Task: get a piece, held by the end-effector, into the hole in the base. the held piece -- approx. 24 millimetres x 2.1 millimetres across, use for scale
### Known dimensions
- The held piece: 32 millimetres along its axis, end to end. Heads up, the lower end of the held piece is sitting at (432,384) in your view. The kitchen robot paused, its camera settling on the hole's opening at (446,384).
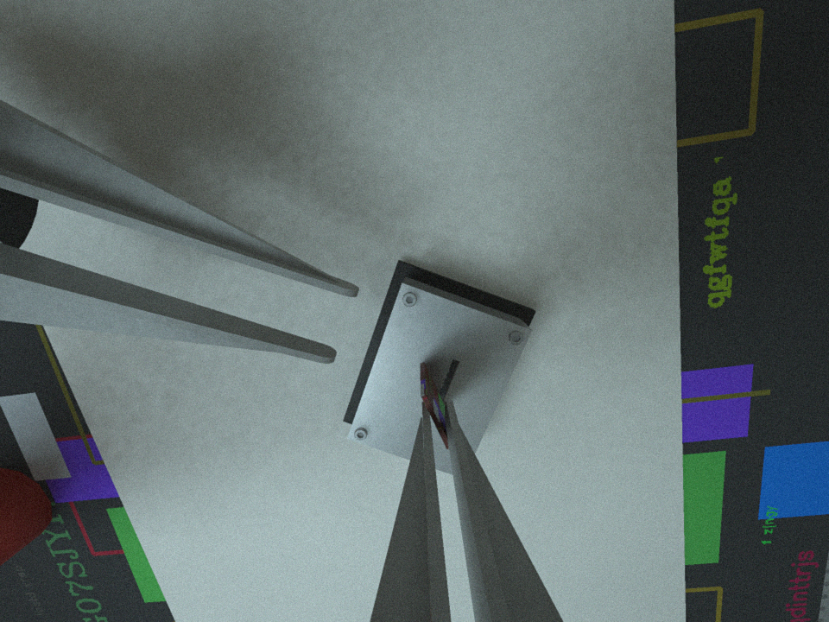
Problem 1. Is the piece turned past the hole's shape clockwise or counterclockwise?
counterclockwise

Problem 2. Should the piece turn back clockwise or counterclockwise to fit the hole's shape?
clockwise

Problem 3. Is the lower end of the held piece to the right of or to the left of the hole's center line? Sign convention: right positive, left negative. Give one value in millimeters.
-6

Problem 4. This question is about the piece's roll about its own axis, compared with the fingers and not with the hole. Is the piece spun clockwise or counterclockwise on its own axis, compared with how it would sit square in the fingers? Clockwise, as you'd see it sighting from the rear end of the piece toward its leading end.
counterclockwise

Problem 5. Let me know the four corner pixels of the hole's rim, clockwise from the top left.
(453,359), (459,362), (439,408), (433,406)

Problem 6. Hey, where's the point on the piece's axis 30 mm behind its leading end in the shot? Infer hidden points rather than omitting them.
(436,419)

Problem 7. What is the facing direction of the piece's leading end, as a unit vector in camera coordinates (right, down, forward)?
[0.01, -0.22, 0.98]

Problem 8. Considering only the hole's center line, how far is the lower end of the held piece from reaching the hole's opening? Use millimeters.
0 mm

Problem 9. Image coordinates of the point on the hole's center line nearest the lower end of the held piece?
(446,384)

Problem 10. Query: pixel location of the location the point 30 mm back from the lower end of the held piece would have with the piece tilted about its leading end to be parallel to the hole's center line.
(433,420)

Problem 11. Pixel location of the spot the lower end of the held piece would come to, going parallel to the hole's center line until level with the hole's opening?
(432,384)

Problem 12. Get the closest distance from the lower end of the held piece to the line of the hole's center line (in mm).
6 mm
